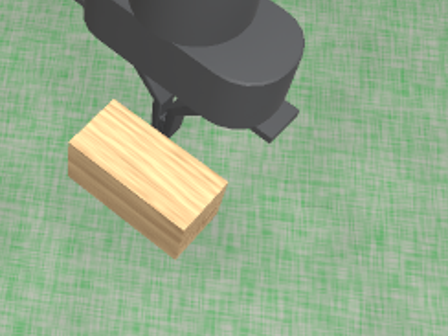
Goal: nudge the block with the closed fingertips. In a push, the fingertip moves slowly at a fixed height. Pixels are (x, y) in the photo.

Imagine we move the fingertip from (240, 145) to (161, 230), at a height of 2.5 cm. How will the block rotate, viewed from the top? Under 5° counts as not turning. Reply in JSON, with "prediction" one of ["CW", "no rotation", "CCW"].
{"prediction": "CW"}
